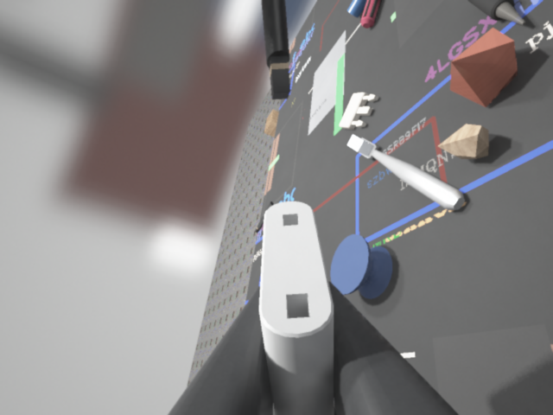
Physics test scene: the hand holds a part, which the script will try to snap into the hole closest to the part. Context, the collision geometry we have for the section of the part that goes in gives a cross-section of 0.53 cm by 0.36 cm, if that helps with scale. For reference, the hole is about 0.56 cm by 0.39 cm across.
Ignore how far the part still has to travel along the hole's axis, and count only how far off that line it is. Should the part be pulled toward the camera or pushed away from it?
pulled
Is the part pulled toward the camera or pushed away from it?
pushed
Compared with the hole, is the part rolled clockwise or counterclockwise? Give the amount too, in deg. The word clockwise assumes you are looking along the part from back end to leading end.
counterclockwise, 6.0°
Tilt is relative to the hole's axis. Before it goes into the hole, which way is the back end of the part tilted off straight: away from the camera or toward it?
The back end is tilted 24.8° away from the camera.
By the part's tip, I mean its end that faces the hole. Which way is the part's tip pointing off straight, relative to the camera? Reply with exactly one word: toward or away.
toward
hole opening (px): [290, 219]
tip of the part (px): [281, 96]
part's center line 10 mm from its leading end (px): [277, 48]
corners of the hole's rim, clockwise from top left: [282, 214], [297, 213], [299, 224], [283, 226]
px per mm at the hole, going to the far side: 2.0
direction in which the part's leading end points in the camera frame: [0.09, 0.99, 0.06]
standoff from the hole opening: 29.8 mm
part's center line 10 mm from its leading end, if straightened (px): [277, 44]
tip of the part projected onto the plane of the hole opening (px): [290, 216]
